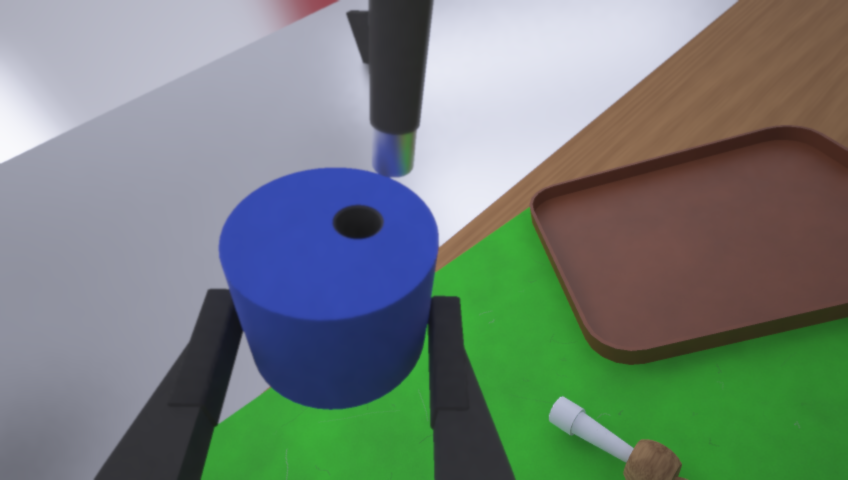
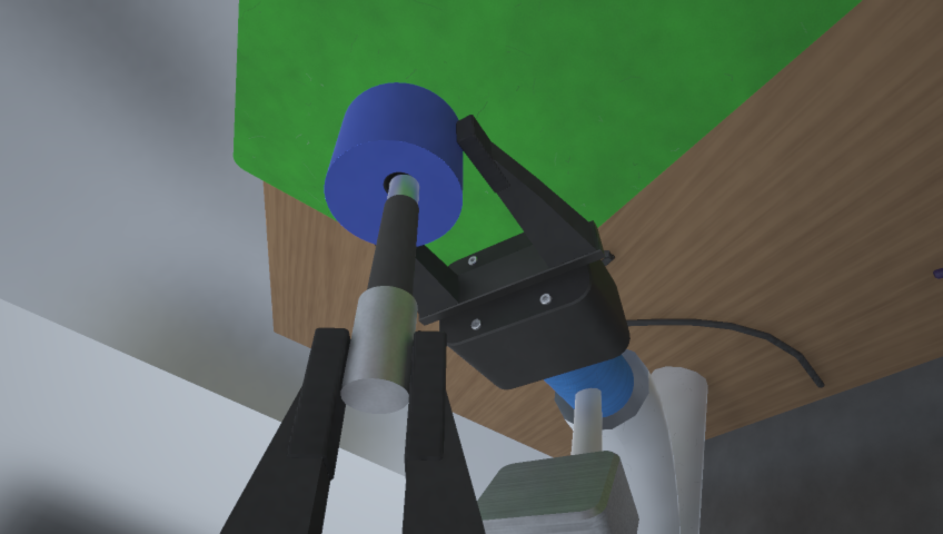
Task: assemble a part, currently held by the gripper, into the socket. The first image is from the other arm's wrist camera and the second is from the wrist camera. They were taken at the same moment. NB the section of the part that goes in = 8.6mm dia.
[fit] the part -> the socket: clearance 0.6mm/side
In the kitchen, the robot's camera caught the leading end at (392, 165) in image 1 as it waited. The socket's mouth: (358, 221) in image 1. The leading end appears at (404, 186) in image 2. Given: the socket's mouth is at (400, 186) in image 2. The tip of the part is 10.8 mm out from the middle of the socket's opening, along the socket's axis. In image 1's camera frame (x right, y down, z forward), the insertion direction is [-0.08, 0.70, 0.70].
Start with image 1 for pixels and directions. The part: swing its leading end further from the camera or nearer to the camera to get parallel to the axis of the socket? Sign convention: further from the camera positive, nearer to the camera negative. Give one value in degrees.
1
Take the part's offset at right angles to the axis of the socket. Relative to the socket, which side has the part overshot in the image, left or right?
Right
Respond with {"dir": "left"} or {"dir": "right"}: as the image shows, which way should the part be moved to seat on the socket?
{"dir": "left"}
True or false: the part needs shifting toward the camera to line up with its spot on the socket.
True
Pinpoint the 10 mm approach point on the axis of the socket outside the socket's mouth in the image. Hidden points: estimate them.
(357, 184)
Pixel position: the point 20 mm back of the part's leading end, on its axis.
(397, 71)
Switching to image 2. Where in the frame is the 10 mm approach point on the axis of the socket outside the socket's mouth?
(397, 206)
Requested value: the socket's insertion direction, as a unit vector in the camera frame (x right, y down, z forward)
[-0.01, -0.73, 0.68]
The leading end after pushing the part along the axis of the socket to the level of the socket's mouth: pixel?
(407, 164)
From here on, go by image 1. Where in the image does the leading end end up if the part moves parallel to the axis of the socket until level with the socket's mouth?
(391, 205)
